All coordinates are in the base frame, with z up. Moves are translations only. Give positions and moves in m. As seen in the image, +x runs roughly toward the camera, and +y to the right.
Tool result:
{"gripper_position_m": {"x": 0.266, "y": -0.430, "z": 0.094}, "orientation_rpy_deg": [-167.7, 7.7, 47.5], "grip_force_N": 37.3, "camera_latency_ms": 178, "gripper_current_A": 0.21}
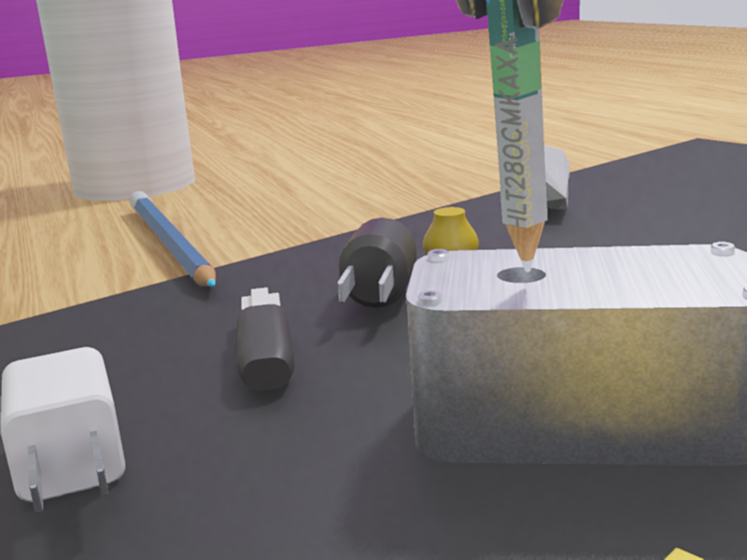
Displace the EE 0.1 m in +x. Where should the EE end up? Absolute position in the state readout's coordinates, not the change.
{"x": 0.366, "y": -0.430, "z": 0.094}
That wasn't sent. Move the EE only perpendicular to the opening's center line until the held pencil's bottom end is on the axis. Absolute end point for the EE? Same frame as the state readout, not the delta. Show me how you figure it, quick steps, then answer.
Now at {"x": 0.266, "y": -0.430, "z": 0.094}
Move by {"x": -0.006, "y": -0.001, "z": 0.000}
x: 0.266 - 0.006 = 0.260
y: -0.430 - 0.001 = -0.431
z: 0.094 + 0.000 = 0.094
Answer: {"x": 0.260, "y": -0.431, "z": 0.094}
